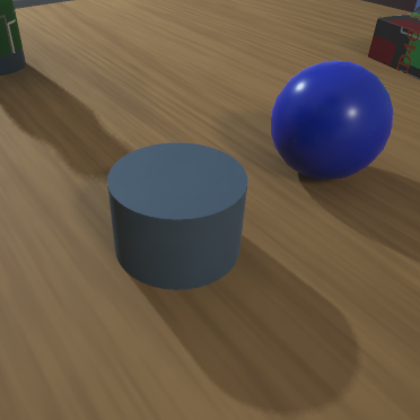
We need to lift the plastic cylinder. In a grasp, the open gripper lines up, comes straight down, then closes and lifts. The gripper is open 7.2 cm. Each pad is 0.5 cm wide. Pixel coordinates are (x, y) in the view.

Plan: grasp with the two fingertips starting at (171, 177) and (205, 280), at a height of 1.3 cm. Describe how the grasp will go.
It's held firmly, and lifts cleanly.
